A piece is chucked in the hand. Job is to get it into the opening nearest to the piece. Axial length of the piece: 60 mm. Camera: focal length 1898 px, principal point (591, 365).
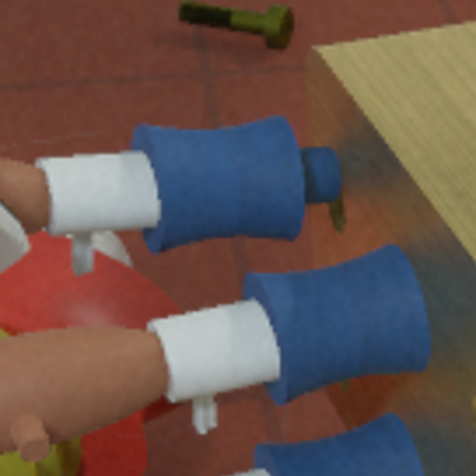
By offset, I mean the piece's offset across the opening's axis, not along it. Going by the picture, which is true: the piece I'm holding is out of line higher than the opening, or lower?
higher

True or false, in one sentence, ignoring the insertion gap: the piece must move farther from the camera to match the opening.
True, it must move farther from the camera.

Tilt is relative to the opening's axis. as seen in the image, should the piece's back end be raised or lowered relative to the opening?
it should be lowered.
